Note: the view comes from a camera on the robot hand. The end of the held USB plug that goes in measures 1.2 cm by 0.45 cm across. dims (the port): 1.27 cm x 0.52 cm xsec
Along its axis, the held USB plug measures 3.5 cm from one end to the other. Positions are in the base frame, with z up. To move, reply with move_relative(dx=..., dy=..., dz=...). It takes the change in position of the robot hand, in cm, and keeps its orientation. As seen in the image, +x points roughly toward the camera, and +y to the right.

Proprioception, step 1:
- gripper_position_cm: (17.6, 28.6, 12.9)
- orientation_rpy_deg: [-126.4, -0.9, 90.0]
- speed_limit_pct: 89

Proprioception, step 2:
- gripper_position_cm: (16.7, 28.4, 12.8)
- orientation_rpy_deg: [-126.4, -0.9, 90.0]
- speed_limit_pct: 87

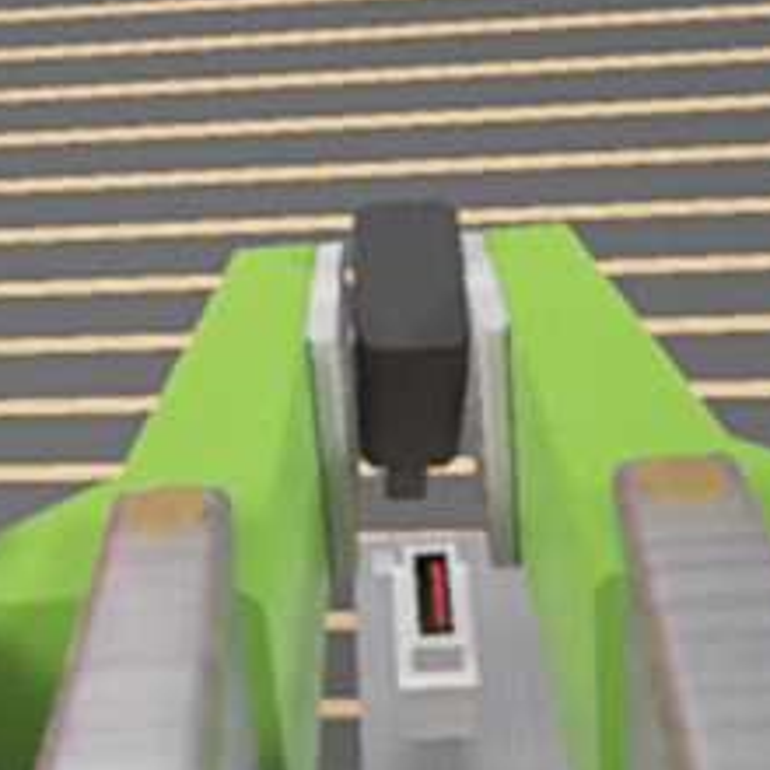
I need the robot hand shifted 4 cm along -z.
move_relative(dx=0.0, dy=0.0, dz=-4.0)
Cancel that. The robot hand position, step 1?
(17.6, 28.6, 12.9)
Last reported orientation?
[-126.4, -0.9, 90.0]
